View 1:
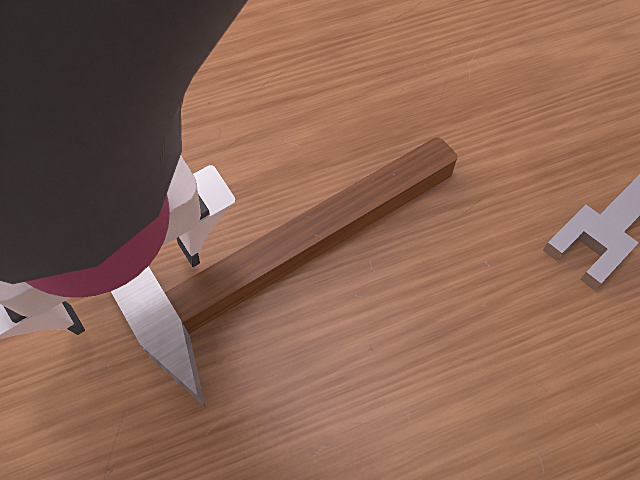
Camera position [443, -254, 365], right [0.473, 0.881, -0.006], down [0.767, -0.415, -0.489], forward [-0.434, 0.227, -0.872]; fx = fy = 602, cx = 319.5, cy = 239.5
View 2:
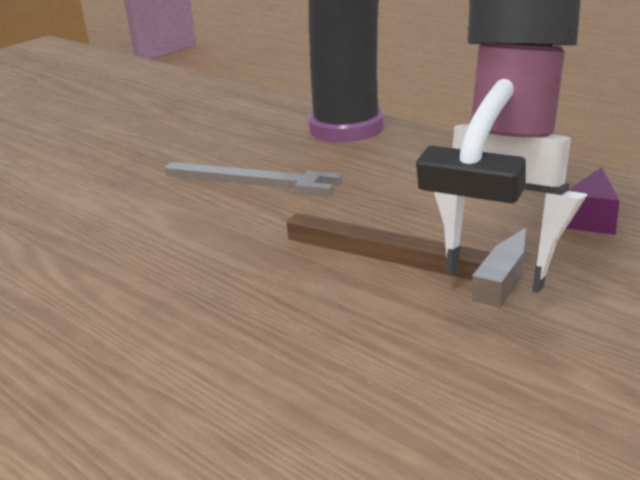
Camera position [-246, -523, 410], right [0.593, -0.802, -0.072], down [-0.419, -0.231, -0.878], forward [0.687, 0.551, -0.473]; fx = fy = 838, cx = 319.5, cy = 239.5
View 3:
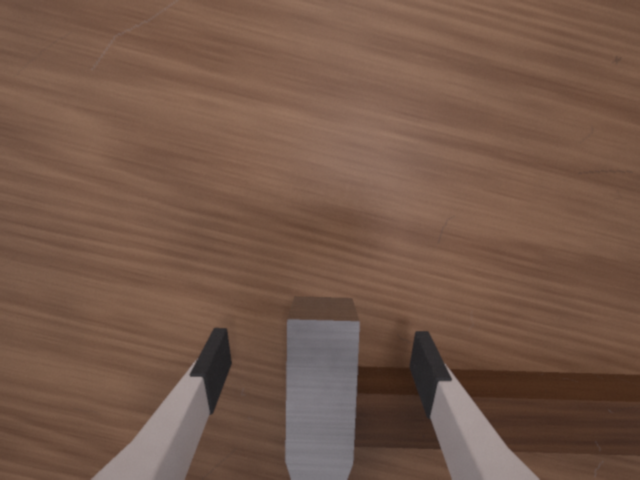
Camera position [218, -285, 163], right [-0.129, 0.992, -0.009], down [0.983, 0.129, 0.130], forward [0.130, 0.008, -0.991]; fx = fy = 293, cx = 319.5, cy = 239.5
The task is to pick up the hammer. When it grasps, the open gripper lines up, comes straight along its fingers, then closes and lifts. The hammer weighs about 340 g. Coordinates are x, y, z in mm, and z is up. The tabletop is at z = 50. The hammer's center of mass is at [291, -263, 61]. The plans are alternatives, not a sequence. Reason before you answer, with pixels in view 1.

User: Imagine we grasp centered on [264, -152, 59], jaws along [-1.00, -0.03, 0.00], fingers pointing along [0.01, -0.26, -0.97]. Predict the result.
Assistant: Open fingertips: [304, 155] and [358, 231]
Their height above the table: 9 mm
Way in: clear.
The fingers overlap it by 10 mm from their tips.
Width at the pads: 24 mm
Once gripped, the pads press on it about 5° from head-on.
Weight: about 340 g
Center of mass: [175, 306]
That's more twist than the pads can resist.
Answer: It swings in the fingers, since they grip too far from its center of mass.

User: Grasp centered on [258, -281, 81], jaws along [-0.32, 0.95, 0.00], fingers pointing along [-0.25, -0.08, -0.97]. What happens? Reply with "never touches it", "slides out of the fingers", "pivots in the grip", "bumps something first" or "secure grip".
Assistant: Open fingertips: [63, 295] and [161, 217]
Their height above the table: 31 mm
Way in: clear.
Between the pads: nothing. They close 7 mm short of it.
Answer: never touches it
